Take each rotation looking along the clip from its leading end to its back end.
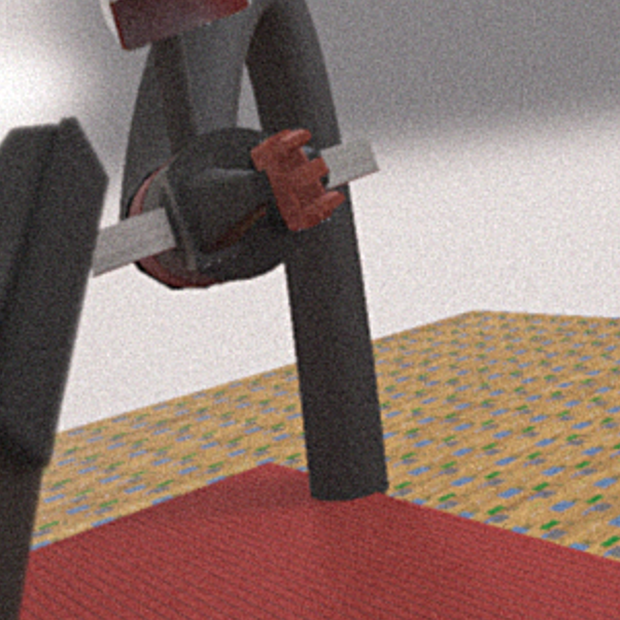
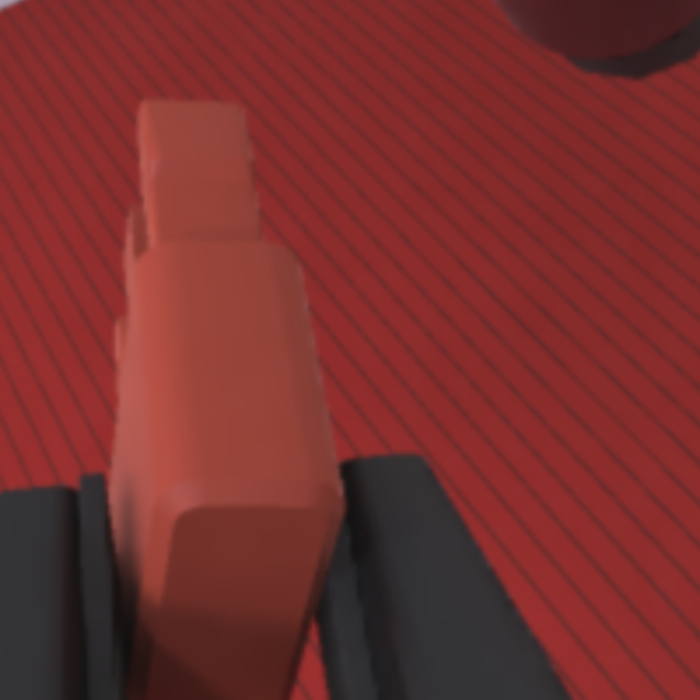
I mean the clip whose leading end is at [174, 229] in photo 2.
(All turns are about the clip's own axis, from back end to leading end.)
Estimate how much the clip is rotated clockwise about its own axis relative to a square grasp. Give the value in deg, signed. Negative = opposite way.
-9.3
